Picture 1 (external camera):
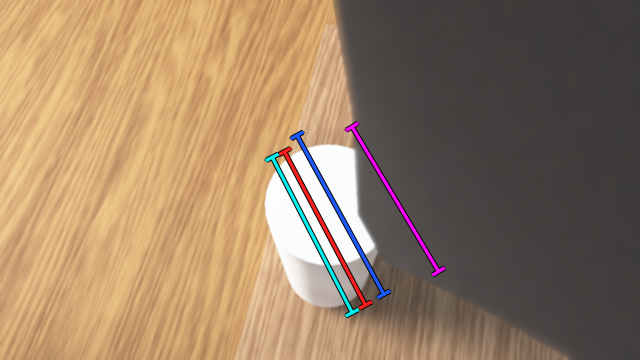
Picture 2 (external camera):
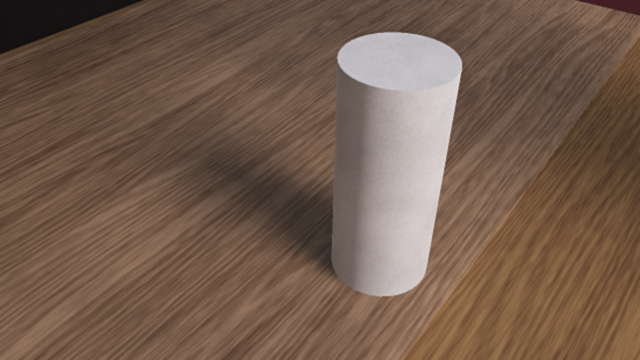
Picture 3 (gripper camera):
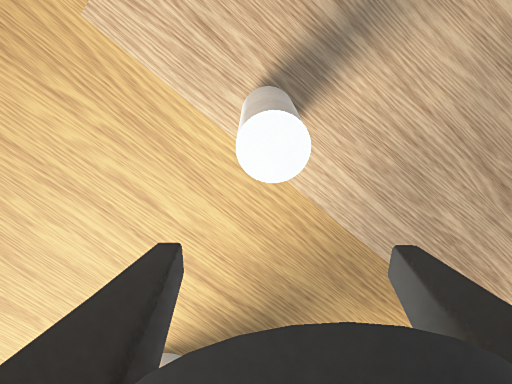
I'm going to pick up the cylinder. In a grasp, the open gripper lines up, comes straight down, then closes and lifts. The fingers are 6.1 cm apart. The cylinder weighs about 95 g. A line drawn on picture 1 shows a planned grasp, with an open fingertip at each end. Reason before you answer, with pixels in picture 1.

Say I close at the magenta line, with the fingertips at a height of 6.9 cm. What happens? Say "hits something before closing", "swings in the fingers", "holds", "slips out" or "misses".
Open fingertips: (352, 126) and (438, 271)
Way in: clear.
The fingers overlap it by 2.1 cm from their tips.
They meet a corner or a slope.
That's too steep for friction to hold.
Answer: slips out
